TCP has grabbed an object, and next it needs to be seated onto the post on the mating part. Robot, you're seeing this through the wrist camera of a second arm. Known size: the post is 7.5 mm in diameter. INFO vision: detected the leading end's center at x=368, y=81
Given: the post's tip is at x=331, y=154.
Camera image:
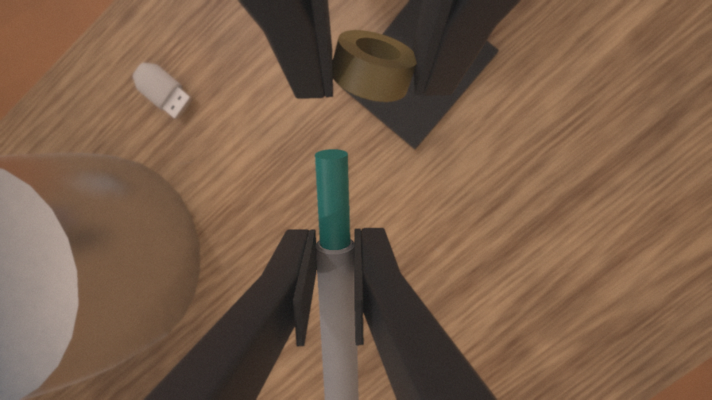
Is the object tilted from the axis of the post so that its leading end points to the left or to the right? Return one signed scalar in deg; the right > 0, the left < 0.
-16
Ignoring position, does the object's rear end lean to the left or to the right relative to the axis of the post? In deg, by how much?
right, 16°
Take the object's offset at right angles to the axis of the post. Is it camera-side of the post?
Yes.
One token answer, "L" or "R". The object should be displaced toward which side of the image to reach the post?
L
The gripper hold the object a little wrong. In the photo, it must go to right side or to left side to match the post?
Left side
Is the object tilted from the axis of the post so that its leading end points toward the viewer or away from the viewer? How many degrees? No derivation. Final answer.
away, 16°
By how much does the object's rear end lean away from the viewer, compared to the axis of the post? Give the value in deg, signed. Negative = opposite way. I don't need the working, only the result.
-16
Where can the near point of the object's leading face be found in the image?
x=367, y=99
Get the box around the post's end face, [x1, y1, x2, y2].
[314, 149, 347, 159]
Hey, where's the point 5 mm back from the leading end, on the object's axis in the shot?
x=375, y=58
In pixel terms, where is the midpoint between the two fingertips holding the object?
x=373, y=72
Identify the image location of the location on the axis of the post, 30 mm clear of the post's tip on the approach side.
x=325, y=13
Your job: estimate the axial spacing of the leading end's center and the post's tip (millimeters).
17.7 mm
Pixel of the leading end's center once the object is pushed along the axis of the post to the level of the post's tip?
x=369, y=166
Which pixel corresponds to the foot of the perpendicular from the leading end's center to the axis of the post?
x=327, y=74
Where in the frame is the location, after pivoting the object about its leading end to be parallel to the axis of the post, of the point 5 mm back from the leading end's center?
x=368, y=55
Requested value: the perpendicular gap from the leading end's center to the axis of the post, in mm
12.3 mm
